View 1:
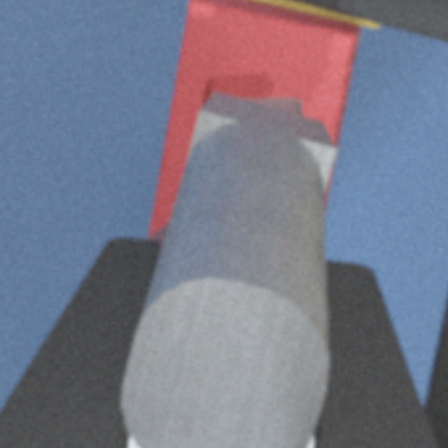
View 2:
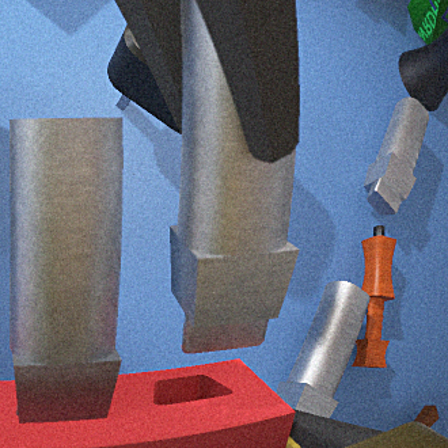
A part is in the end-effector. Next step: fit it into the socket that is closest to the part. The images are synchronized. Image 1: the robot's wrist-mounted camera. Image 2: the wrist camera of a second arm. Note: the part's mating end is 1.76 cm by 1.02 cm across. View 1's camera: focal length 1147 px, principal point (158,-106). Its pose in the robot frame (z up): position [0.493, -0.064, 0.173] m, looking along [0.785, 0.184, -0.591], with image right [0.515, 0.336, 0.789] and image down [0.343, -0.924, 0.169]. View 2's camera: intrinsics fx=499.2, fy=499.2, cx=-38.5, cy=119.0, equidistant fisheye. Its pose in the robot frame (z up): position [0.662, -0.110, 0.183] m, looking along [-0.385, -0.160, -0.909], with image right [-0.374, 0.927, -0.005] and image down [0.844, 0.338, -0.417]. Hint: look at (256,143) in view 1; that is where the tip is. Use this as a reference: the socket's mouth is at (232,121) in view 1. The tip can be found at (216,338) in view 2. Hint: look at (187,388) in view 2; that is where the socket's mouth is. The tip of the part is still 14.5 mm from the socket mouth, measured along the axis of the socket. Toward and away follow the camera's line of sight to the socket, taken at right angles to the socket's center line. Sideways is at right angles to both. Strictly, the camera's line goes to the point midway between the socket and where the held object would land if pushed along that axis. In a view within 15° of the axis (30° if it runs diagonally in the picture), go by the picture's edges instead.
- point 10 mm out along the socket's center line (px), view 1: (221,140)
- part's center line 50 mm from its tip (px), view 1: (234,305)
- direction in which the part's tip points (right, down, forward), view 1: [0.13, -0.13, 0.98]
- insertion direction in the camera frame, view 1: [0.23, -0.10, 0.97]
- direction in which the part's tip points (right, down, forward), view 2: [0.03, 1.00, 0.09]
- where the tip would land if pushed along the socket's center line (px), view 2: (207,399)
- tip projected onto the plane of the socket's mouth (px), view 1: (269,115)
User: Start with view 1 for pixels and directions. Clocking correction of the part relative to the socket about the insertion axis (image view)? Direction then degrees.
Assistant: CCW 4 deg
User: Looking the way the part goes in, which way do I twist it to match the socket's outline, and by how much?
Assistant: Counterclockwise, 4°
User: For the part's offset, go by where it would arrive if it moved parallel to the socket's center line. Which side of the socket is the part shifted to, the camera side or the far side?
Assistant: The camera side, 4 mm.
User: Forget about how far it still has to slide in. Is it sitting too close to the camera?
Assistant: Yes
